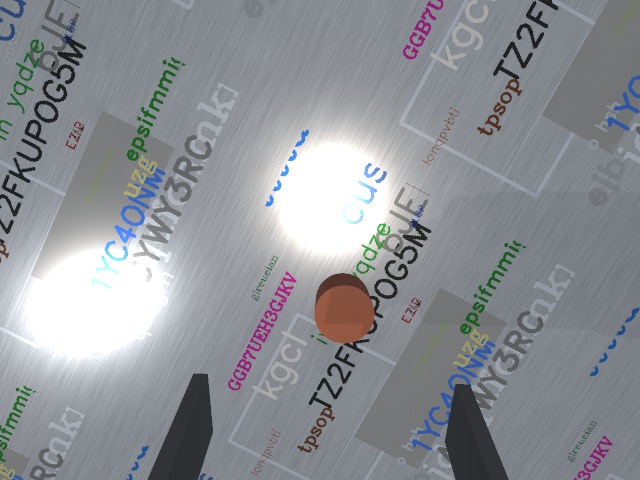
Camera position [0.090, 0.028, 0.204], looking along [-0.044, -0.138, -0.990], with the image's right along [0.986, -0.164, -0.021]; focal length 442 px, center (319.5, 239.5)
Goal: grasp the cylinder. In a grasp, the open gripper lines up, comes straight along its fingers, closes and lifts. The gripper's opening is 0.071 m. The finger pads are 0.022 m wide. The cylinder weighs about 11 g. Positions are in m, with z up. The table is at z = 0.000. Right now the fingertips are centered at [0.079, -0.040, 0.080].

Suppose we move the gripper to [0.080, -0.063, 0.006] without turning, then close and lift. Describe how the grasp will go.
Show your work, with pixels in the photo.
Open fingertips: [264, 368] and [414, 374]
Their height above the table: 0.006 m
Way in: clear.
Between the pads: nothing. They close 0.010 m to the side of it.
Answer: The fingers miss it, and close on air.
